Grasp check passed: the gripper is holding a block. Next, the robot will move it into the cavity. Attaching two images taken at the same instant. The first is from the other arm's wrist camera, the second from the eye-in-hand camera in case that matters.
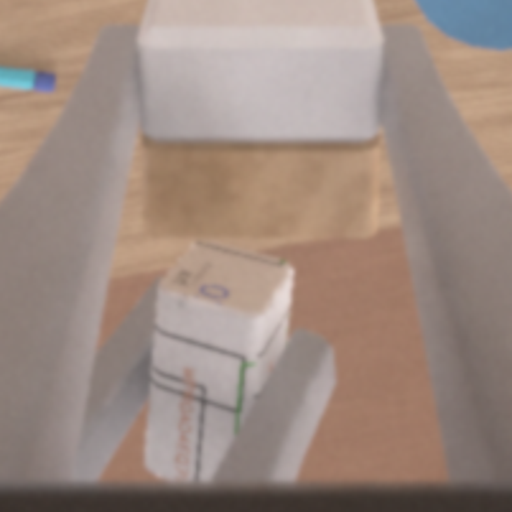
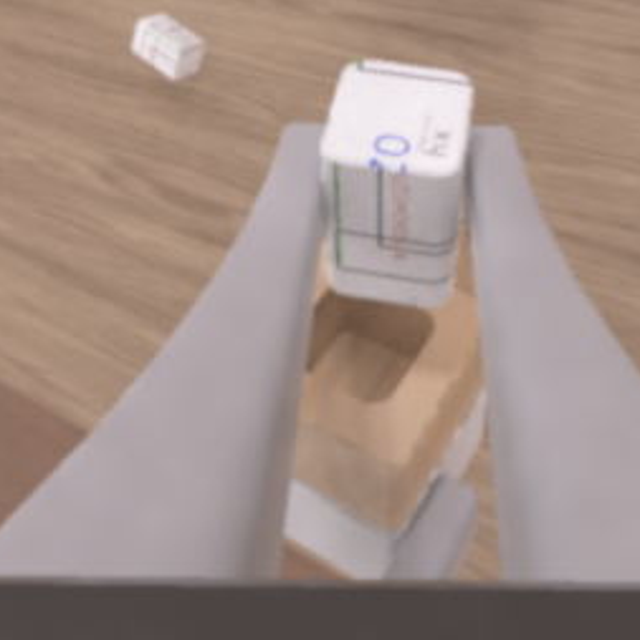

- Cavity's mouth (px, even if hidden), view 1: (260, 169)
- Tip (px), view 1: (227, 274)
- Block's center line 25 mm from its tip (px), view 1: (214, 434)
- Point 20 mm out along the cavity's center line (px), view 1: (260, 288)
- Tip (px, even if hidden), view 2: (397, 248)
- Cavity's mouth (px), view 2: (360, 336)
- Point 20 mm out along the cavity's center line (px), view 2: (361, 233)
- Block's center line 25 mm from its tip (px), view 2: (399, 127)
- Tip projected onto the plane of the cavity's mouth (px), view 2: (393, 343)
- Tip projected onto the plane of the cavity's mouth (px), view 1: (226, 164)
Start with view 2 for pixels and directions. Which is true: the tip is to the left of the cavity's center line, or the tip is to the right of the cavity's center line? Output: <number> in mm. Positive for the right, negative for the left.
5.0
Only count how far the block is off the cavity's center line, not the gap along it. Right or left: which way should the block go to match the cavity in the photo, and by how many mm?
Left, 5.0 mm
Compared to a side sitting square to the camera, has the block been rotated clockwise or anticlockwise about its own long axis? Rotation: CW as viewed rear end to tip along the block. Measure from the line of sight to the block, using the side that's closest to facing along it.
Clockwise
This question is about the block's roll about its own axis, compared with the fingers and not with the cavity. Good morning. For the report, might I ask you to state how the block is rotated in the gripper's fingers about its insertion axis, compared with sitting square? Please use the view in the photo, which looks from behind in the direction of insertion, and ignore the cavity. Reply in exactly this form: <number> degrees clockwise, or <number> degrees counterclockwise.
9 degrees clockwise
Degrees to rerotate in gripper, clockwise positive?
-9°
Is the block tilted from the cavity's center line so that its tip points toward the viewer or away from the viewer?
Away
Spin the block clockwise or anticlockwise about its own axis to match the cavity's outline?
Clockwise
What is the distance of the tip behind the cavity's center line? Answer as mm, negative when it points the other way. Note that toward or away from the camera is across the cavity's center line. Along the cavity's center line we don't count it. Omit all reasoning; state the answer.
-1.2
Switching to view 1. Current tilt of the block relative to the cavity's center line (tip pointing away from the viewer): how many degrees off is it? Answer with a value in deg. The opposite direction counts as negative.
10
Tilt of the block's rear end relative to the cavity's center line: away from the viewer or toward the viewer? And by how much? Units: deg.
Toward, 10 deg
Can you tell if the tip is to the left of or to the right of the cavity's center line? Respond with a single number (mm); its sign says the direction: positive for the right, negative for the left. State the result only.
-4.9
